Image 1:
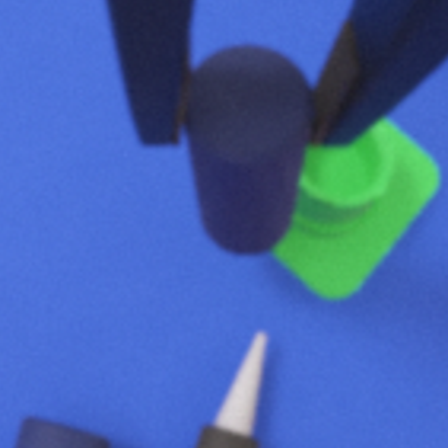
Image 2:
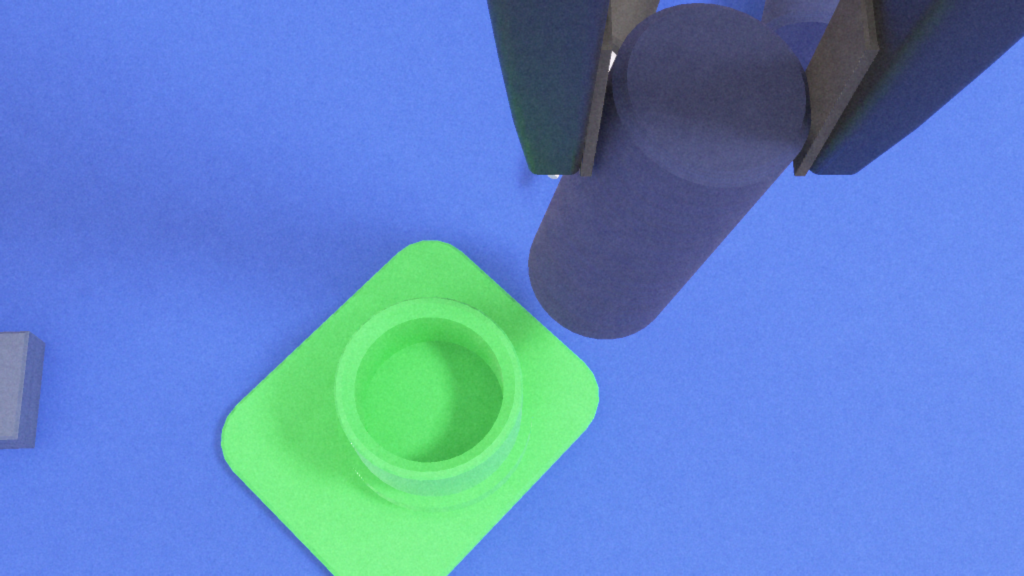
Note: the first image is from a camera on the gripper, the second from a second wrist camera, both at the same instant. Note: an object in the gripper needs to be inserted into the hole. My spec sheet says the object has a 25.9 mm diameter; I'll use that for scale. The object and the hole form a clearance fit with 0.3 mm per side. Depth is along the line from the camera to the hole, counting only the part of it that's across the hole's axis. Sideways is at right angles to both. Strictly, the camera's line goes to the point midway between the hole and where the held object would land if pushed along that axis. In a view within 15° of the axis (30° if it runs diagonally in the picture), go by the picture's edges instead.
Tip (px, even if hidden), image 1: [246, 211]
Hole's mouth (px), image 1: [341, 152]
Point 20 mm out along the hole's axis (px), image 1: [360, 122]
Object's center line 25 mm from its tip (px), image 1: [247, 178]
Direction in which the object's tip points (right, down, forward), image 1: [0.15, 0.31, 0.94]
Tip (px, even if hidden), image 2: [598, 272]
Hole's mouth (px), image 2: [428, 385]
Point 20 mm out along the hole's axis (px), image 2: [420, 353]
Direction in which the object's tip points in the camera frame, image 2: [-0.15, 0.33, 0.93]
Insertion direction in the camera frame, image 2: [0.00, 0.33, 0.94]
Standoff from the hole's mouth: 4.1 mm
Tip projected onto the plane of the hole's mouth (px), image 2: [596, 280]
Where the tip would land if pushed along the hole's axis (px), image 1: [244, 216]

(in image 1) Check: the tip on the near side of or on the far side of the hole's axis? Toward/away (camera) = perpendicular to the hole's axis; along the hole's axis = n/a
Near side

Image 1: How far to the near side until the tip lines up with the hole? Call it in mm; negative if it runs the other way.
-32.5

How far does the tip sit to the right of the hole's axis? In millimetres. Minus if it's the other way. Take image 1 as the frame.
-15.0

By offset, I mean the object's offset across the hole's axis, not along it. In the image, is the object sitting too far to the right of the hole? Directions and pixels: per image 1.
No

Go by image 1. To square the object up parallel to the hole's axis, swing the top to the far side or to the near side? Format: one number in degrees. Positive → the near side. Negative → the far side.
-5

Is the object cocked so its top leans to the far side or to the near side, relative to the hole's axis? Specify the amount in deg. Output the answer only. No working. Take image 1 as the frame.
5° to the near side

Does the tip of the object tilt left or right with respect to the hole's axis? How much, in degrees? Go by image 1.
7° right

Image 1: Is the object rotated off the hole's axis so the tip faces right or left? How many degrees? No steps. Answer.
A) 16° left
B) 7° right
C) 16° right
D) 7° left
B
